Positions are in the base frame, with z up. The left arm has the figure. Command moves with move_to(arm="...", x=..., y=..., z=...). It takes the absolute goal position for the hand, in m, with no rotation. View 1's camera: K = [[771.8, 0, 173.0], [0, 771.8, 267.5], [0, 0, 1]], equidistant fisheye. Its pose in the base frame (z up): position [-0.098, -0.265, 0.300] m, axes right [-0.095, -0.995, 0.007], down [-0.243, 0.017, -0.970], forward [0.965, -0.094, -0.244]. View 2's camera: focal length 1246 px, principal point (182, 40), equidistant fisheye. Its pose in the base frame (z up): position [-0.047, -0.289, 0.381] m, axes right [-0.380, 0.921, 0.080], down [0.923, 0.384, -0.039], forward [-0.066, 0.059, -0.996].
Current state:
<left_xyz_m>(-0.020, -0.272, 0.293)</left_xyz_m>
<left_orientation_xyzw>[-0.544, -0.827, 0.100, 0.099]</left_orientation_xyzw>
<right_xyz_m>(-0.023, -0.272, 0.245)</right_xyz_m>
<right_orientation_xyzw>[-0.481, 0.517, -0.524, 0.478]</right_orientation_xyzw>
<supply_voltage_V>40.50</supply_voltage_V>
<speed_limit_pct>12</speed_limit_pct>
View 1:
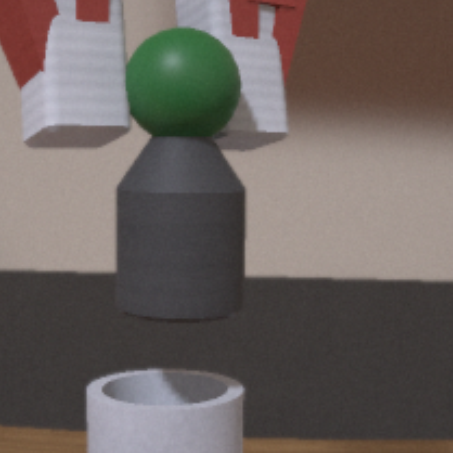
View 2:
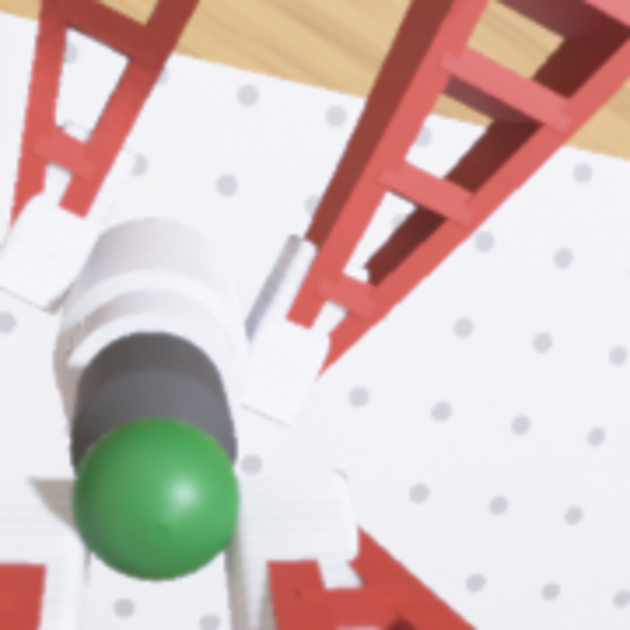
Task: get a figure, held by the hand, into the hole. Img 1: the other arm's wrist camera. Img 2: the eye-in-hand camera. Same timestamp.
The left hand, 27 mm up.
move_to(arm="left", x=-0.020, y=-0.272, z=0.320)
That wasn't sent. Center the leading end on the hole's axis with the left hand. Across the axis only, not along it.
move_to(arm="left", x=-0.017, y=-0.271, z=0.293)
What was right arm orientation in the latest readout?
[-0.481, 0.517, -0.524, 0.478]
